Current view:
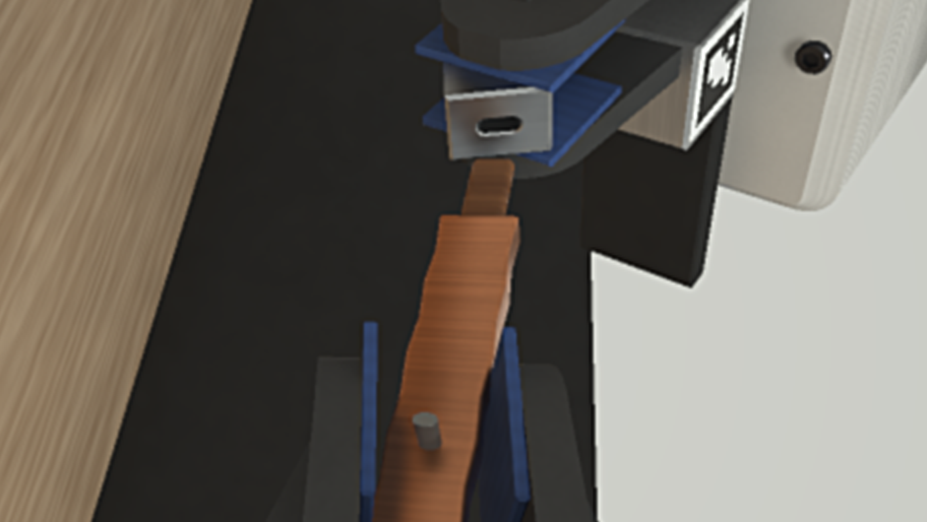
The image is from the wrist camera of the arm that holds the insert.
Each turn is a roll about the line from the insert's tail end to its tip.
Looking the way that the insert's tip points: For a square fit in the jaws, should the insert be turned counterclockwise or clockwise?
Clockwise
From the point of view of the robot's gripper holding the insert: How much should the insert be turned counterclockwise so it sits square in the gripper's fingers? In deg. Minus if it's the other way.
-12
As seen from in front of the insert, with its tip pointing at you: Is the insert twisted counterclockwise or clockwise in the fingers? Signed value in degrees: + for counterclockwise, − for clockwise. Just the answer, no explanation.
-12
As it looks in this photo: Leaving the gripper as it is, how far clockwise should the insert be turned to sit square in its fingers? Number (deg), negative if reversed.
12
